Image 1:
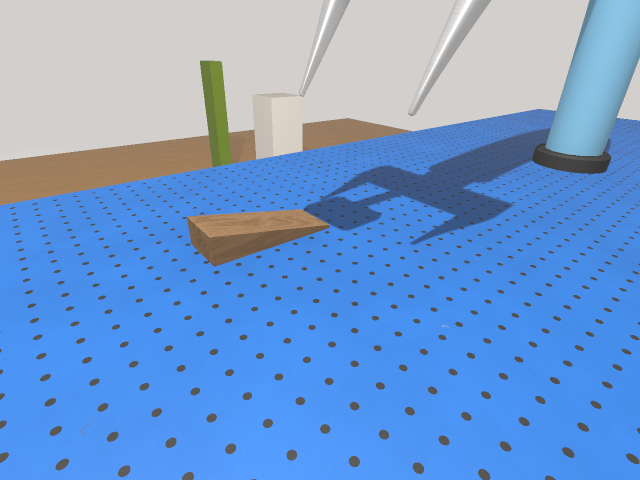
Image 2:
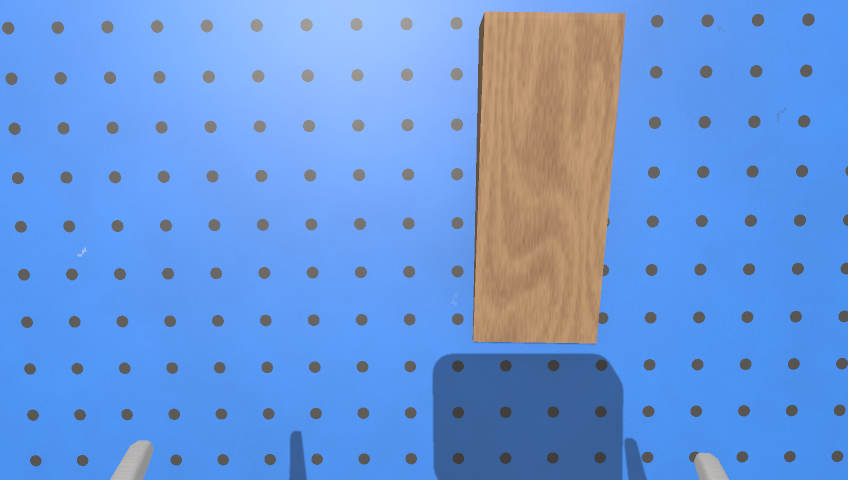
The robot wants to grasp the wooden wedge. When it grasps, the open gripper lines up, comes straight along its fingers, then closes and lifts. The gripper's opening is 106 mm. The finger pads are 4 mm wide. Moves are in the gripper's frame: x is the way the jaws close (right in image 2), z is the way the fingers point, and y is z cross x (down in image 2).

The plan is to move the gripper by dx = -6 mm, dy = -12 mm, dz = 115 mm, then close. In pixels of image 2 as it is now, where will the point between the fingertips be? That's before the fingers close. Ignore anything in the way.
(411, 130)

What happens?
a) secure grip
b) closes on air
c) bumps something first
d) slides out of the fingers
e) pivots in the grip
c

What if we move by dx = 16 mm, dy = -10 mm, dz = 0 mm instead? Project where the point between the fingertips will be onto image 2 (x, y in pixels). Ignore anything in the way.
(512, 421)

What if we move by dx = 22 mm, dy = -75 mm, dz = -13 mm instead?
(614, 140)
